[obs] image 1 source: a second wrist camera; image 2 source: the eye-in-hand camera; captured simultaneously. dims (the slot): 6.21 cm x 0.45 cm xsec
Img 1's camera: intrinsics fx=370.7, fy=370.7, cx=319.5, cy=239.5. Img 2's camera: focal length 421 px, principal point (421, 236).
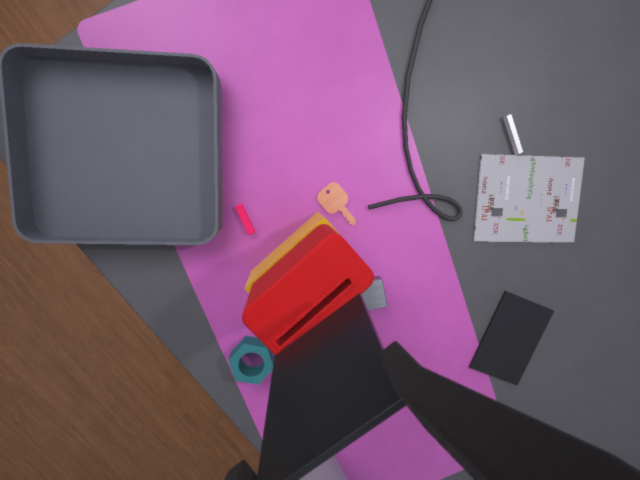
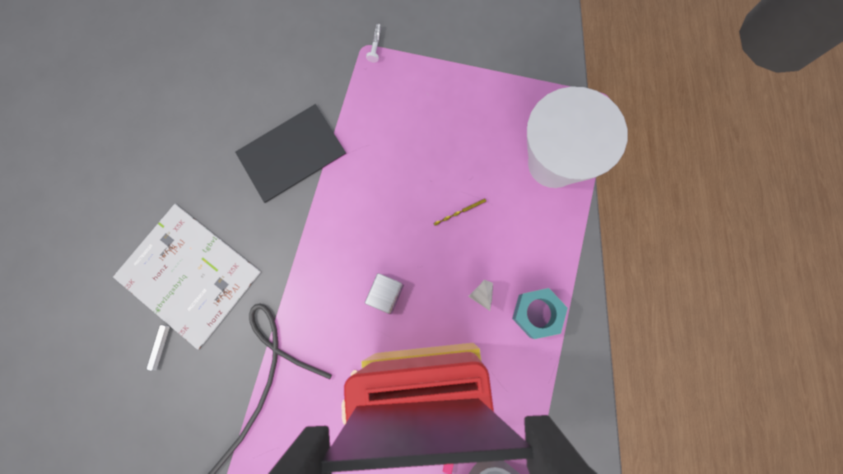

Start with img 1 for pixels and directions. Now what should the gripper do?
Swing the gripped plate's tail end 4° to the right and 4° nearer to the camera, pivoting on its tip. Twist it 3° anticlockwise, as seen from its tail end. Move the gripped plate 0.5 mm to the left and 1.8 mm further from the camera. Then push it straight in.
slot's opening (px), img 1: (313, 312)
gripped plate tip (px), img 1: (317, 326)
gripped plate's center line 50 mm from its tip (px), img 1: (322, 379)
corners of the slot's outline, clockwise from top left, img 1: (275, 342), (347, 278), (352, 283), (280, 346)
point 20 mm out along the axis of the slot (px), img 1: (316, 324)
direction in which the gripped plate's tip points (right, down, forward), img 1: [-0.04, -0.23, 0.97]
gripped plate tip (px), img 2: (418, 404)
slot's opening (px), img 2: (423, 391)
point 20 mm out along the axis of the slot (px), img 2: (421, 398)
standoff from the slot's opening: 28.4 mm
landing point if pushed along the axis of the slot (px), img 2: (421, 394)
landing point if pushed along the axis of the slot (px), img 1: (313, 309)
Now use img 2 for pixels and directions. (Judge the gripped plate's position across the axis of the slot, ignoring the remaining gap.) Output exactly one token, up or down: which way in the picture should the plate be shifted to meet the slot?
up
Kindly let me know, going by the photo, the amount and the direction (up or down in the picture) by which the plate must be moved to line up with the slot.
Up, 1.5 mm
